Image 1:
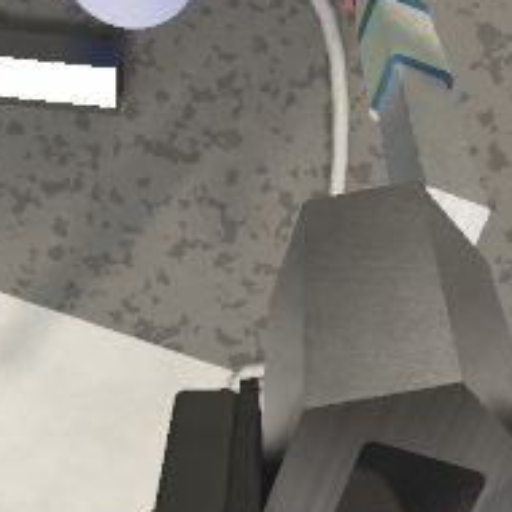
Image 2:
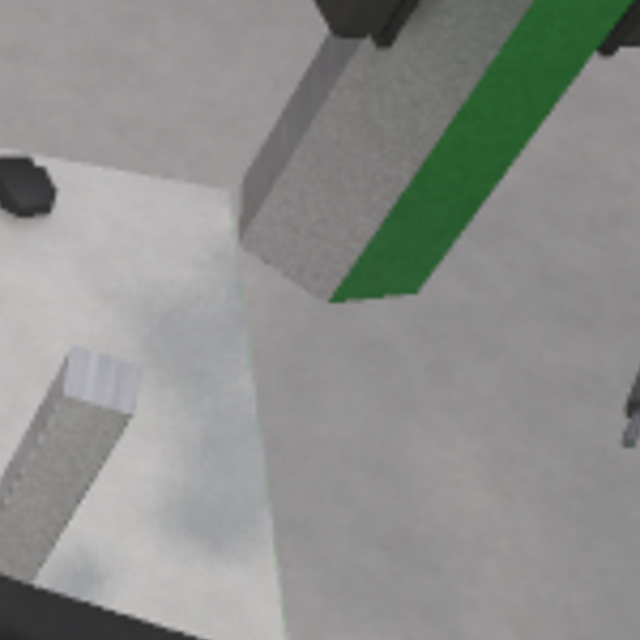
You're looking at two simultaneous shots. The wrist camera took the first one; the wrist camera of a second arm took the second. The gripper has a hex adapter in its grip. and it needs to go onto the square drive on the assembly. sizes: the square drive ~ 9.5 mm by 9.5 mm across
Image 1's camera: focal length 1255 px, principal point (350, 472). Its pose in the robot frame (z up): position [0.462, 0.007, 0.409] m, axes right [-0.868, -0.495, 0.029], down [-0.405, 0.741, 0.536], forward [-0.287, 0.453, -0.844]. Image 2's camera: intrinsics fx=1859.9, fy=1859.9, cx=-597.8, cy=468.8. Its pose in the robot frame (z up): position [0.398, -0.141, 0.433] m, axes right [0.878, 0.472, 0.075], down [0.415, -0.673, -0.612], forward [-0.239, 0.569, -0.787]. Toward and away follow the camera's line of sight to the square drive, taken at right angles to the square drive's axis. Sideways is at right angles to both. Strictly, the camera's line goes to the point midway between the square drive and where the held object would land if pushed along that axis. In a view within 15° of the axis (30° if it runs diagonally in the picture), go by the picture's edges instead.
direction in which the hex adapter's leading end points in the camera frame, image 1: [-0.03, -0.54, 0.84]
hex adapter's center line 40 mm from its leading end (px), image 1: (401, 489)
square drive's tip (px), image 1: (444, 229)
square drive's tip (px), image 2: (102, 379)

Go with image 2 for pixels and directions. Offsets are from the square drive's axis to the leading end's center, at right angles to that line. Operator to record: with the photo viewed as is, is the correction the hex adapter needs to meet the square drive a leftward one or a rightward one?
Leftward
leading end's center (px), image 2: (326, 237)

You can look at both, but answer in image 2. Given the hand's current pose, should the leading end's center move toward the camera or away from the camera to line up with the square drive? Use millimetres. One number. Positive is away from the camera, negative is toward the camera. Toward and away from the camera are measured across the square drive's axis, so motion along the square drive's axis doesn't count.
0.5
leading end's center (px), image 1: (377, 280)
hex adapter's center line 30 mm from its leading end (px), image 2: (462, 30)

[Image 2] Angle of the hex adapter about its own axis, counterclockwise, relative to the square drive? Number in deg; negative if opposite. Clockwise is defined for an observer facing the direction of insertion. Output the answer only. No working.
1
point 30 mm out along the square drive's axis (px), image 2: (195, 218)
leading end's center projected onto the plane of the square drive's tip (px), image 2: (198, 432)
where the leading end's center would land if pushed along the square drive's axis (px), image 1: (364, 166)
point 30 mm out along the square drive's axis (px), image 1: (468, 328)
